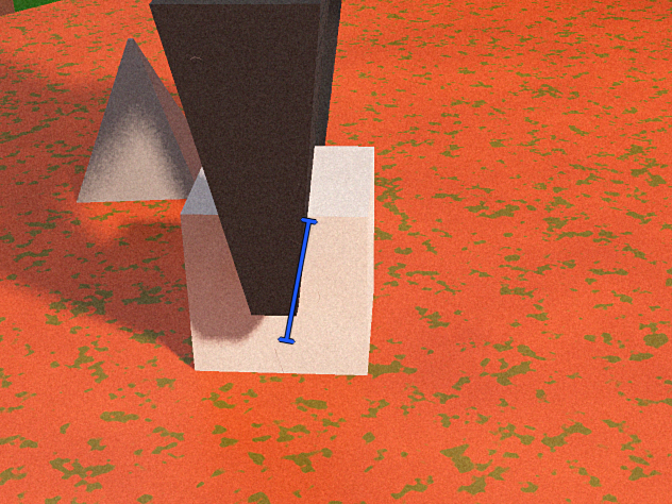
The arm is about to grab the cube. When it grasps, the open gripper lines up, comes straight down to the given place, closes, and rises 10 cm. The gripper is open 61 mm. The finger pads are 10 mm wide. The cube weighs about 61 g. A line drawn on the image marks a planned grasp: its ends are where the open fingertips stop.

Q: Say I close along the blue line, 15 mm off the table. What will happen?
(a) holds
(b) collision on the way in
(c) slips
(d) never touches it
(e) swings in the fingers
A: a
